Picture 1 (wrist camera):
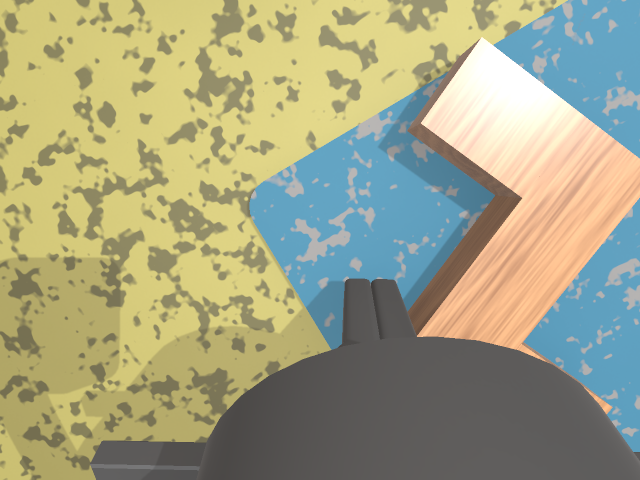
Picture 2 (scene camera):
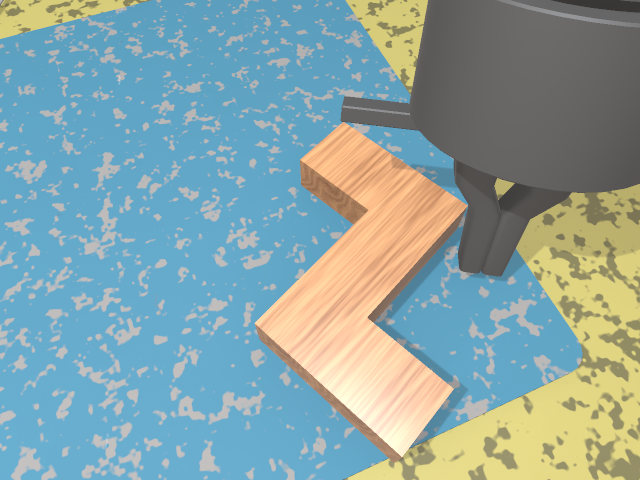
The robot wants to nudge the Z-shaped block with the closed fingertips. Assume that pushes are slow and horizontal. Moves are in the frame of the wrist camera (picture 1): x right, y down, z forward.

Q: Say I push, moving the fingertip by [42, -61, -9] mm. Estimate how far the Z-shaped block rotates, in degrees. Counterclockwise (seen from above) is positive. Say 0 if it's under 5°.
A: -19

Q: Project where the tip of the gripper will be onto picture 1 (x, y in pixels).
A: [504, 107]

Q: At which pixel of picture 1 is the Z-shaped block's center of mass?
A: [507, 266]
